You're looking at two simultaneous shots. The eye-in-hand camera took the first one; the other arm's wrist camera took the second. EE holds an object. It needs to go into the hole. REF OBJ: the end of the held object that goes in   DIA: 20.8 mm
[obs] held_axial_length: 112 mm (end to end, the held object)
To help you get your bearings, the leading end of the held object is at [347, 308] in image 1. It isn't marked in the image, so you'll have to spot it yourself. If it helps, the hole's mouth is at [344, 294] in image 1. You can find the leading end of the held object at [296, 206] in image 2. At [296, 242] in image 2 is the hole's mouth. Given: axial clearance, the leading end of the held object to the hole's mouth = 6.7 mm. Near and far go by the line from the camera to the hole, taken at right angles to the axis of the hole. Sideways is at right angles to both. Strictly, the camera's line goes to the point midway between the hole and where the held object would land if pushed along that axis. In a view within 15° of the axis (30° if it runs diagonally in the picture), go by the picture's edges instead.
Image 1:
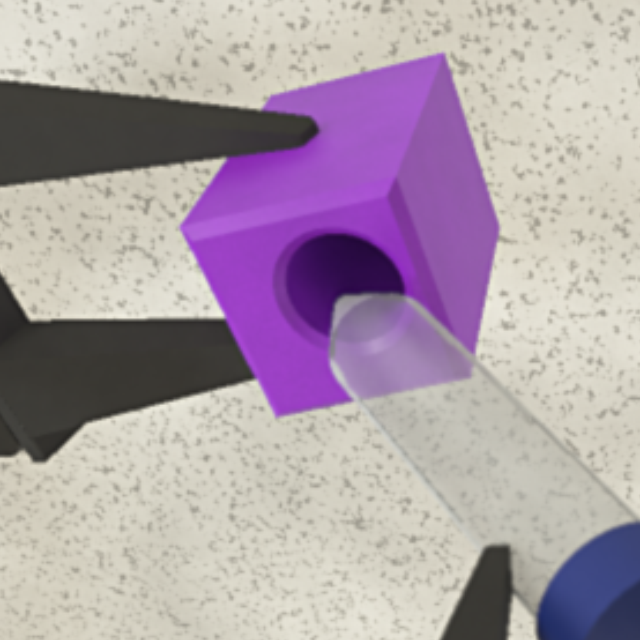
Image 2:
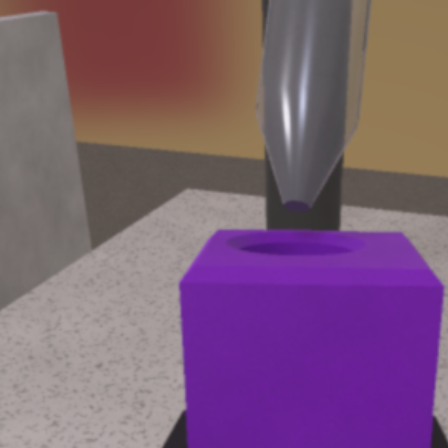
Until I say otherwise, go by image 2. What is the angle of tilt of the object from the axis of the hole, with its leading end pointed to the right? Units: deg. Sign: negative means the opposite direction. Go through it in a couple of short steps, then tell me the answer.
Leading end at [296, 206]
30 mm back along its center line: [313, 65]
If it were straight, that would be at [298, 34]
The difference has a component of 15.9 px to the right
At about 5.2 px/mm, that's 15.9 / 5.2 = 3.1 mm
Its back end leans asin(3.1 / 30) = 6° that way, so its leading end points to the left
So: -6

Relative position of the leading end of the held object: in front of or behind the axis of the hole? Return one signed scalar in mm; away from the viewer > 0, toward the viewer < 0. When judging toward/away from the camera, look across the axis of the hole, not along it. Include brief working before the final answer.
Image 2: leading end at [296, 206], hole at [296, 242]
Image 1: leading end at [347, 308], hole at [344, 294]
Let g be the gap along the axis, d the offset away from image 2's camera, and s the offset to the right in image 2
s ≈ 0.0 mm
In image 2 it looks 6.9 mm out along the axis: 0.99 g + 0.17 d = 6.9
In image 1 it looks 1.6 mm across the axis (right is positive): 0.75 d + 0.66 s = 1.6
Solving: g = 6.6 mm, d = 2.1 mm
So: 2.1

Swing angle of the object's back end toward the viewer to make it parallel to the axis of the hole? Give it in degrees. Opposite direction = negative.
31
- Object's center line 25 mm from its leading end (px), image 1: [397, 362]
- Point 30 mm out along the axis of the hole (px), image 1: [312, 372]
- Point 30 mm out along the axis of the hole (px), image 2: [297, 75]
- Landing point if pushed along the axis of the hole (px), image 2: [296, 240]
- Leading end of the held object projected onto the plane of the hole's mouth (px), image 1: [353, 292]
